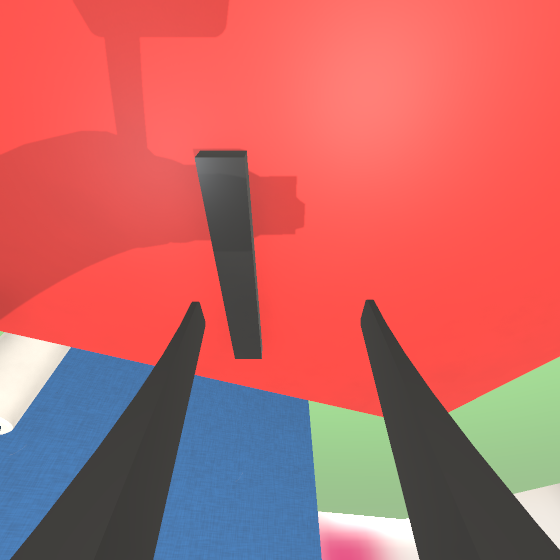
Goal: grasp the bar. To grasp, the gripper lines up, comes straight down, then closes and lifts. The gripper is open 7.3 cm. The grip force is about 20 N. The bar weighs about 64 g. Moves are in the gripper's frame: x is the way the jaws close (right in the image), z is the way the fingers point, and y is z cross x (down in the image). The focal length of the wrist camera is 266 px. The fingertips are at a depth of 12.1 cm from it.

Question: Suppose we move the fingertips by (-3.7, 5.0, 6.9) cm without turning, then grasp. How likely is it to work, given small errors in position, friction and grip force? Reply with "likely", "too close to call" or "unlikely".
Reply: too close to call

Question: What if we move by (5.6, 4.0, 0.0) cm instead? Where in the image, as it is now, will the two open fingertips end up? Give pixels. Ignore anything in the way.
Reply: (318, 360) and (451, 358)

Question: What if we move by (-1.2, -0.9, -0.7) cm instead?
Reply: (163, 310) and (341, 308)

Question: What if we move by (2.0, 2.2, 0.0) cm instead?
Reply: (251, 340) and (395, 339)

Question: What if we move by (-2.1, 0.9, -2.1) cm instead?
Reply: (147, 364) and (321, 362)

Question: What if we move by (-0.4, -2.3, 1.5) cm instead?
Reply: (190, 252) and (355, 249)

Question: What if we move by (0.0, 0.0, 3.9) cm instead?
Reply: (217, 260) and (346, 259)

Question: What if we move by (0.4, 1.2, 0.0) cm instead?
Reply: (215, 328) and (365, 327)
